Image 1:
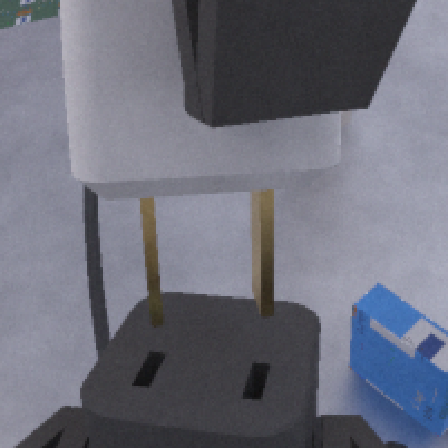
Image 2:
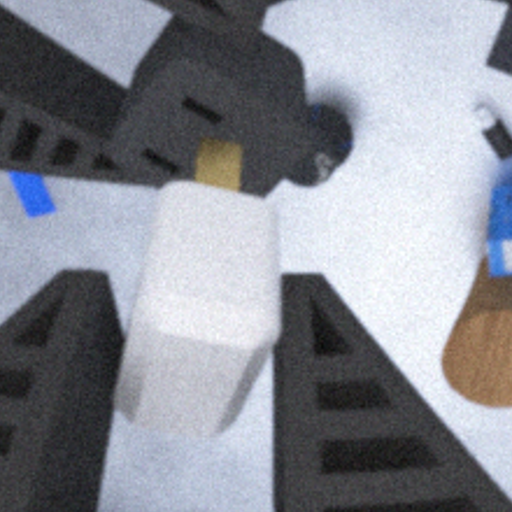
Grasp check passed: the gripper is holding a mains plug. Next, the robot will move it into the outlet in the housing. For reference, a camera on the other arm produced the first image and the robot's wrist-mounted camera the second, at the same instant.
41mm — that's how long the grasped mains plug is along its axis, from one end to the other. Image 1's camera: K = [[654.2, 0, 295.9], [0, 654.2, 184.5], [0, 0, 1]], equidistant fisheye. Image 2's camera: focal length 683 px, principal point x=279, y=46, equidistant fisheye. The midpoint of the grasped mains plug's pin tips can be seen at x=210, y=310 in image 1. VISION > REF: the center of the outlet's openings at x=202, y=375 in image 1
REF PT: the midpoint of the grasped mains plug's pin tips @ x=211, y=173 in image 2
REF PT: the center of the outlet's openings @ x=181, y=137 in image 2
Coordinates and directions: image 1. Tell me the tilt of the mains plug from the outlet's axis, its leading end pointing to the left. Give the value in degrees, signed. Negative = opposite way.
0
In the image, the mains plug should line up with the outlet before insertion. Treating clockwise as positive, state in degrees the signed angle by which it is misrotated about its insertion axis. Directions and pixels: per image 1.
-20°
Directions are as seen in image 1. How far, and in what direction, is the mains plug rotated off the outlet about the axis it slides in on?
20 degrees counterclockwise
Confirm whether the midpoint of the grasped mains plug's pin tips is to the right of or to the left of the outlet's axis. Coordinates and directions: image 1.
Right
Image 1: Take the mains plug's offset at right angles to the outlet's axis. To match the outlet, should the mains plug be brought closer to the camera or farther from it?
Closer
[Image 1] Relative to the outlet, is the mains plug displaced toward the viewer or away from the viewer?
Away from the viewer
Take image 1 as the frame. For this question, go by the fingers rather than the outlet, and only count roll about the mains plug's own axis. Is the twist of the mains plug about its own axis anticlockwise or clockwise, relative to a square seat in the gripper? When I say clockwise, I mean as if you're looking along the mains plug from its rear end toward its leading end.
Clockwise
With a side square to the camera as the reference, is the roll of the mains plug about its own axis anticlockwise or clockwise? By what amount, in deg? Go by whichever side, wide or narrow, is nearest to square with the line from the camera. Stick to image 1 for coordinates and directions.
Anticlockwise, 5°
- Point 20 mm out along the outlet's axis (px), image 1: x=192, y=214
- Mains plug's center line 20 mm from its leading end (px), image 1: x=203, y=148
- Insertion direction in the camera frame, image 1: [-0.01, 0.94, 0.34]
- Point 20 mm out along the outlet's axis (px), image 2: x=165, y=220
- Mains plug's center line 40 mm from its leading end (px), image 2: x=187, y=387
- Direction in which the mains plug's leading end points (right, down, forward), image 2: [-0.01, -0.47, 0.88]
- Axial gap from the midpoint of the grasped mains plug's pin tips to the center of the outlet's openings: 5.1 mm
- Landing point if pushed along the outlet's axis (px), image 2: x=213, y=154
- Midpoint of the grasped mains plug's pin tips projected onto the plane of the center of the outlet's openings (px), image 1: x=212, y=345
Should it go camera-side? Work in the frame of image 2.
Yes.
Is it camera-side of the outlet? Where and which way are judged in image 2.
No.
